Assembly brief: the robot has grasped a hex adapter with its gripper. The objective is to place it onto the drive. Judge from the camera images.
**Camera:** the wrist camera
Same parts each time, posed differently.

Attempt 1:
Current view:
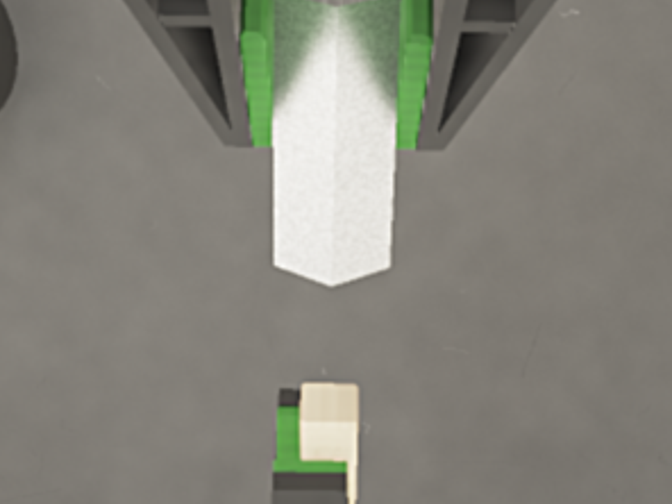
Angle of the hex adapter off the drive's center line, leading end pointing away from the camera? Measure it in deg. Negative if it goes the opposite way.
0
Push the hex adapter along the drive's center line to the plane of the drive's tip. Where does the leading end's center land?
[329, 402]
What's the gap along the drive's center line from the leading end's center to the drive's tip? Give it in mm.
21 mm

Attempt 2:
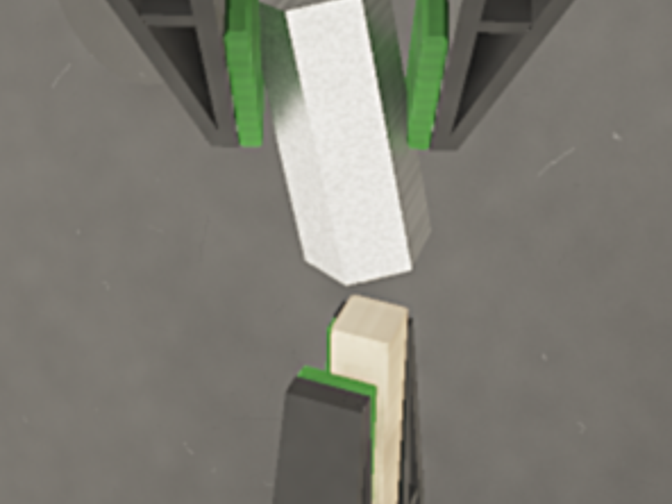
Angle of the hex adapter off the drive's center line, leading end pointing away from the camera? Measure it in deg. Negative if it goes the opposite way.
0
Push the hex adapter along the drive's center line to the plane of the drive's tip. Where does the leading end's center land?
[367, 292]
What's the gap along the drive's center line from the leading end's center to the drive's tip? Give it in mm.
6 mm

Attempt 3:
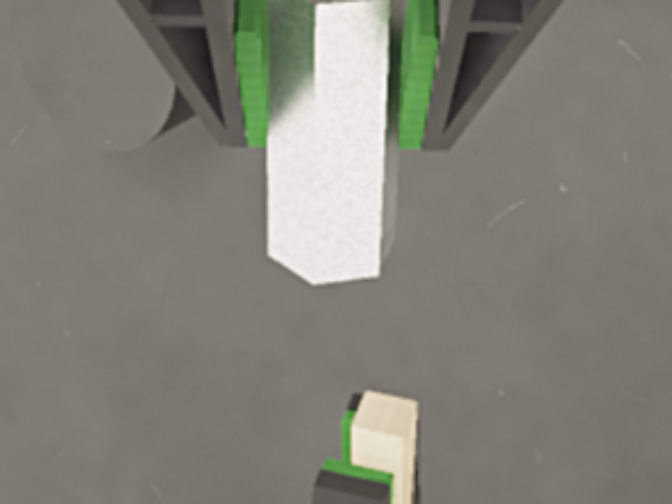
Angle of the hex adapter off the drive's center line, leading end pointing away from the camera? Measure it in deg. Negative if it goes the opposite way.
0
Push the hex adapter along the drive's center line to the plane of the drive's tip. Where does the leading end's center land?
[328, 430]
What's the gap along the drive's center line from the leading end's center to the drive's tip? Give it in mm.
25 mm

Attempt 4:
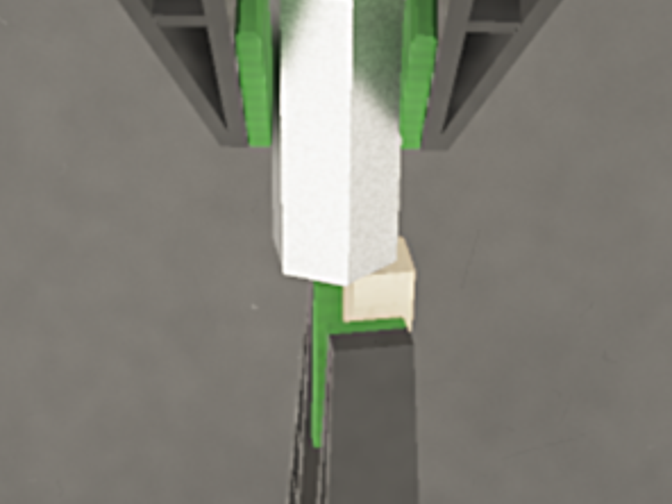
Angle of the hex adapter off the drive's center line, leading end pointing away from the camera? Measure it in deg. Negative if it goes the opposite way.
-2
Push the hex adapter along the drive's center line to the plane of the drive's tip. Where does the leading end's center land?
[333, 254]
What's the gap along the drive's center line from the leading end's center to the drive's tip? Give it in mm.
0 mm

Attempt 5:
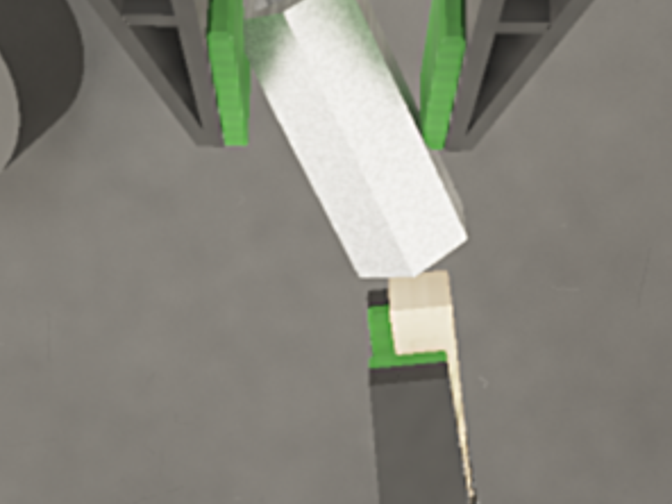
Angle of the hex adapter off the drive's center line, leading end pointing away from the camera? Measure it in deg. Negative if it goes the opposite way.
-2
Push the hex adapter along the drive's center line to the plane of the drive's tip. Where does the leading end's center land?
[418, 289]
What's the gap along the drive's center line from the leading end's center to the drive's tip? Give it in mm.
6 mm

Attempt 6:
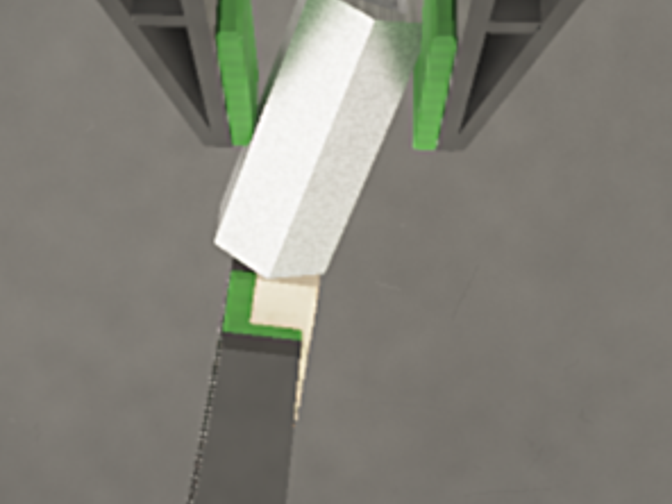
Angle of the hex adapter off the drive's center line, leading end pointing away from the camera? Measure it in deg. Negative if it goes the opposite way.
0
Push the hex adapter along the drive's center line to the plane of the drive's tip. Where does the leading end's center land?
[267, 264]
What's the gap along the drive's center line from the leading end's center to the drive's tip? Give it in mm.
3 mm

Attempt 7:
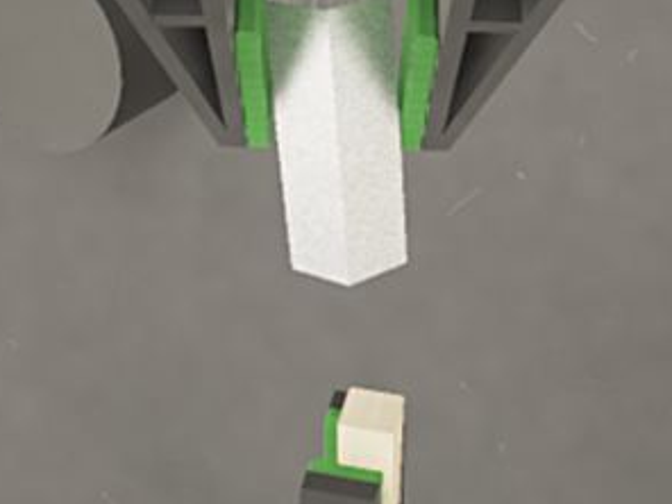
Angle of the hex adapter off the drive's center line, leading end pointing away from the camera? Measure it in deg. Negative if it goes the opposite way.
1
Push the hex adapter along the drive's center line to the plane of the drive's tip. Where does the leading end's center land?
[345, 401]
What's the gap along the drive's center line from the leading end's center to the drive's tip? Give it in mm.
21 mm

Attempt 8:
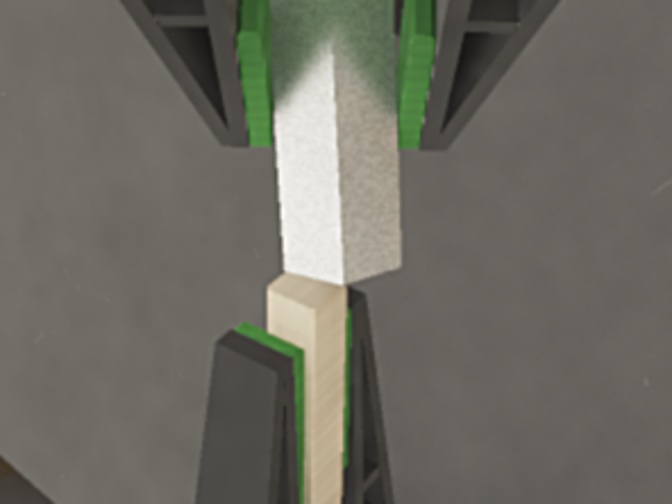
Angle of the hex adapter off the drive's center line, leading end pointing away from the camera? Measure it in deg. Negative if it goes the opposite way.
-8
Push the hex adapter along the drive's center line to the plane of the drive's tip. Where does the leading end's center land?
[342, 298]
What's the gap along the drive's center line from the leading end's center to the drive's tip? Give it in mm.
6 mm
